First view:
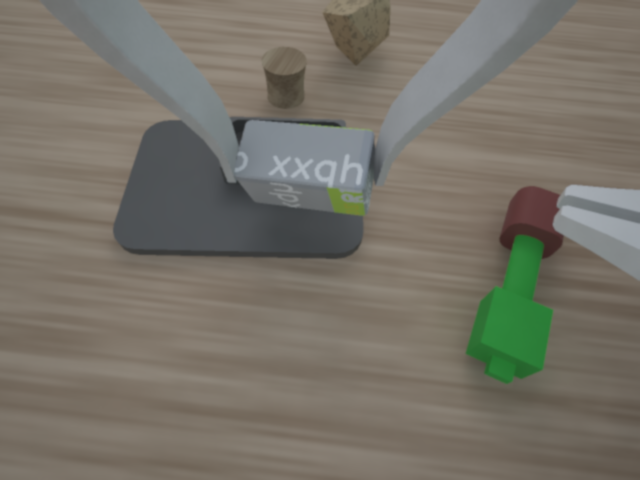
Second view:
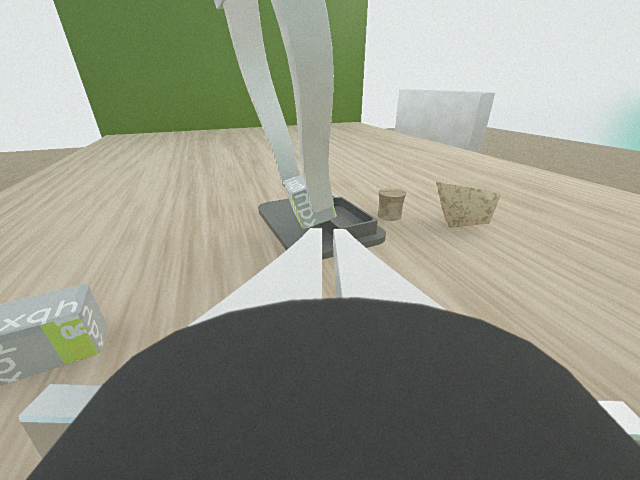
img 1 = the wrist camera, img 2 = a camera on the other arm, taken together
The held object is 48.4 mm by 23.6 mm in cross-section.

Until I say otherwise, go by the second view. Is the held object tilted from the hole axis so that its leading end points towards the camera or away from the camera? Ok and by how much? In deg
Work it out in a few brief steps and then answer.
Leading end at (313, 213)
20 mm back along its center line: (304, 187)
If it were straight, that would be at (312, 186)
The difference has a component of 0.6 px away from the camera
At about 0.48 px/mm, that's 0.6 / 0.48 = 1.2 mm
Its rear end leans asin(1.2 / 20) = 3° that way, so its leading end points towards the camera
Answer: 3° towards
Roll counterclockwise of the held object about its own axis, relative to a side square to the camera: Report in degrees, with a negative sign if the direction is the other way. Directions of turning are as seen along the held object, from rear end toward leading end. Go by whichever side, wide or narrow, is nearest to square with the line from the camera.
6
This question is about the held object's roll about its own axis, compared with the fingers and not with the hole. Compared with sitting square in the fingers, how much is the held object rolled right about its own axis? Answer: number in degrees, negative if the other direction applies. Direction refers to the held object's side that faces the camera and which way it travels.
-10
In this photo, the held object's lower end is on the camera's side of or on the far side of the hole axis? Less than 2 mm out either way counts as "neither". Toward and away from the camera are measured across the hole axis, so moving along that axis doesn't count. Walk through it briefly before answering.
The second view: leading end at (313, 213), hole at (340, 210)
The first view: leading end at (313, 183), hole at (285, 142)
Let g be the gap along the axis, d the offset away from the second view's camera, and s the offset to the right in the second view
s ≈ -21.0 mm
In the second view it looks -2.9 mm out along the axis: 0.92 g + 0.39 d + 0.02 s = -2.9
In the first view it looks 10.7 mm across the axis (right is positive): -0.84 d + 0.54 s = 10.7
Solving: g = 8.4 mm, d = -26.2 mm
Answer: camera's side
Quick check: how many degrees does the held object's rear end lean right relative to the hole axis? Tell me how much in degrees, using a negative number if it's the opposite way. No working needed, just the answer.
-16
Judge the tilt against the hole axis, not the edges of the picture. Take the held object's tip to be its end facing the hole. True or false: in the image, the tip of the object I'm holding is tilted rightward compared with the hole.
True
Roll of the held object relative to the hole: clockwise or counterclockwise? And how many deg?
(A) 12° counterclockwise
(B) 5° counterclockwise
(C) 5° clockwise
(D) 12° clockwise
D
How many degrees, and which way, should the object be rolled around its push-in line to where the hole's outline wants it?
12° counterclockwise.
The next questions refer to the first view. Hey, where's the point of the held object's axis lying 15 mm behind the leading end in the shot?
(307, 165)
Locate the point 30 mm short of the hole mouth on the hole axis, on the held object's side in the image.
(281, 89)
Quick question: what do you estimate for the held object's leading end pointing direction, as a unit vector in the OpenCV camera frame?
[0.16, 0.30, 0.94]
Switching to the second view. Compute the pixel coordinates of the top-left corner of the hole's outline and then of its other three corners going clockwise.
(310, 202), (340, 197), (375, 219), (341, 227)
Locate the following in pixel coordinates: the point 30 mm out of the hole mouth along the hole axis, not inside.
(341, 173)
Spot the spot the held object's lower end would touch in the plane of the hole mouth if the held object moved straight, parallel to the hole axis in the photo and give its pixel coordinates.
(313, 224)
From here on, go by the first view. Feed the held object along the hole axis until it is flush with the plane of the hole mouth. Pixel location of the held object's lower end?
(313, 195)
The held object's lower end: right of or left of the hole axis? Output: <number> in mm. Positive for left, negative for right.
-12.1
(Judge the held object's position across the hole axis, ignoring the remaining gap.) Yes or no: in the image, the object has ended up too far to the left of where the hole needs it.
No
